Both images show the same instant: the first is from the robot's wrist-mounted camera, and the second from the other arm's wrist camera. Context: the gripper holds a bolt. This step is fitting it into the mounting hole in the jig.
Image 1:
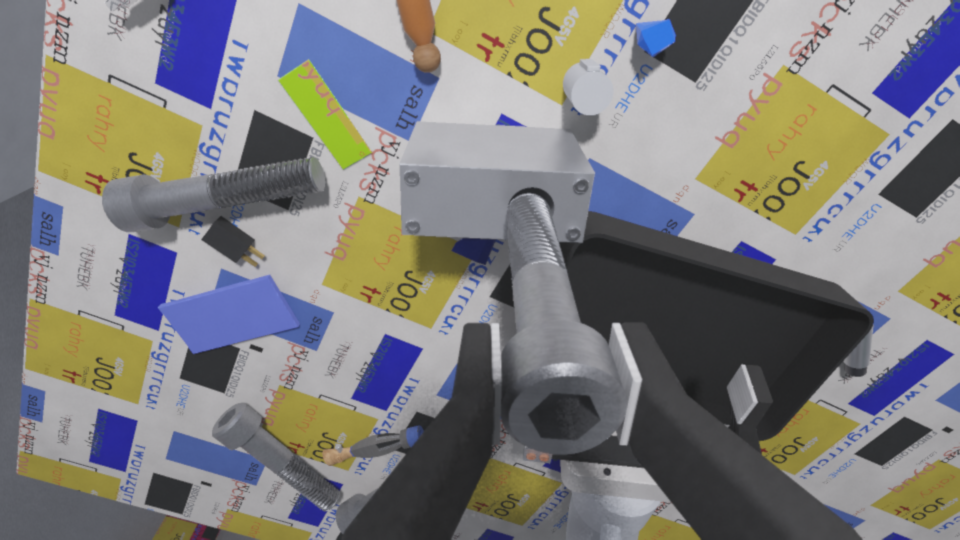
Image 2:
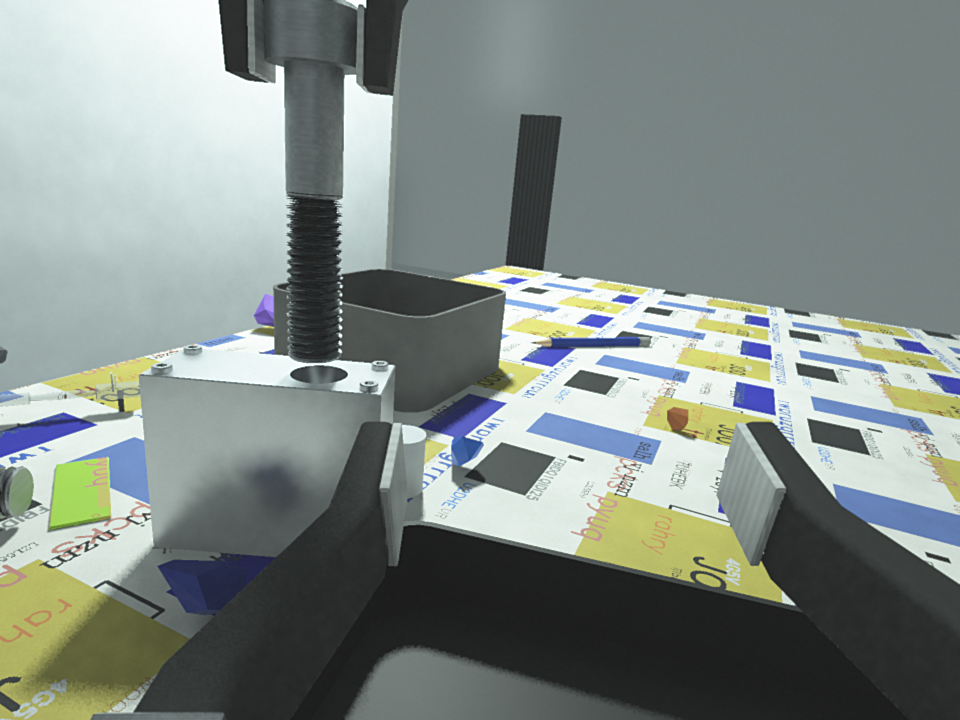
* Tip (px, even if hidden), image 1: [527, 213]
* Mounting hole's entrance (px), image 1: [530, 209]
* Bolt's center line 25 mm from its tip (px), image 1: [532, 239]
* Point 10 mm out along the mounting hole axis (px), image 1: [532, 218]
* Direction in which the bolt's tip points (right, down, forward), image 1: [0.01, -0.51, 0.86]
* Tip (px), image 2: [314, 356]
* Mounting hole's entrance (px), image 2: [319, 374]
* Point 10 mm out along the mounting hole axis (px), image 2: [319, 348]
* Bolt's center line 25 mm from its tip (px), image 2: [314, 291]
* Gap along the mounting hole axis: 7 mm
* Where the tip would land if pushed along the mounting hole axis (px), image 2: [314, 372]
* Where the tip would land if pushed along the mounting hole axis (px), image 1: [526, 207]

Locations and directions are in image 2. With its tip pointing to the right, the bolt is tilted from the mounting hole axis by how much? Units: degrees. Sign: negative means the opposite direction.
0

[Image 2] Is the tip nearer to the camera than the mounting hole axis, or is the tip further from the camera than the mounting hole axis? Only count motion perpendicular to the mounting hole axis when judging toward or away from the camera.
Further

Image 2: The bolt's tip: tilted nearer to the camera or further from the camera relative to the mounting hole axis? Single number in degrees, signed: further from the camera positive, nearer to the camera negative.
0

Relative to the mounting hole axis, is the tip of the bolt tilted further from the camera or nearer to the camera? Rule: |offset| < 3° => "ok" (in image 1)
ok
